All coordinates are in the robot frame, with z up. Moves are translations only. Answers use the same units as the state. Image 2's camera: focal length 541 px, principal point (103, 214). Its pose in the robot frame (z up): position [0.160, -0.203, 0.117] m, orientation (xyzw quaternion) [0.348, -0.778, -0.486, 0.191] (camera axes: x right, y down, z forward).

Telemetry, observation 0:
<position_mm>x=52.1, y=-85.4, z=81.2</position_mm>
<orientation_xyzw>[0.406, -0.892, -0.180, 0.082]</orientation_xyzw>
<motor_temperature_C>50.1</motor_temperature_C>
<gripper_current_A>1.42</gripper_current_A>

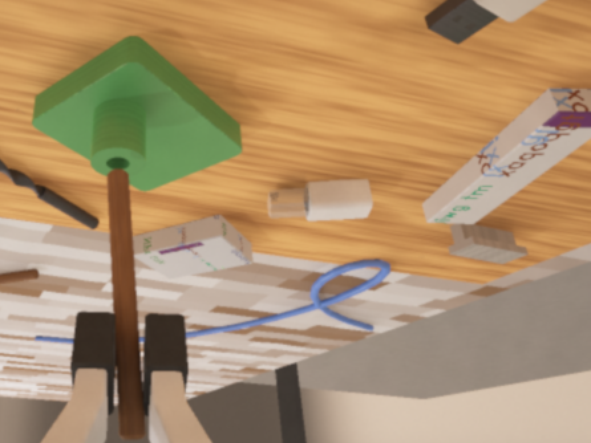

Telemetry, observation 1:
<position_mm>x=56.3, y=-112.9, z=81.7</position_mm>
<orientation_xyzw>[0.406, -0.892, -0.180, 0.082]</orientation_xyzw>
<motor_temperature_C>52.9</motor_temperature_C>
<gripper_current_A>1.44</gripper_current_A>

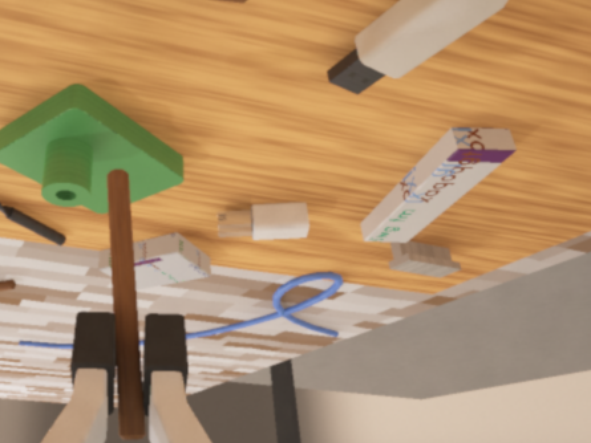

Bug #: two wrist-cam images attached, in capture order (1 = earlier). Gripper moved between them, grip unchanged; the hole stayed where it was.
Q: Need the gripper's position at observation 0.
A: x=52.1, y=-85.4, z=81.2

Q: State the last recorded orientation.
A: [0.406, -0.892, -0.180, 0.082]
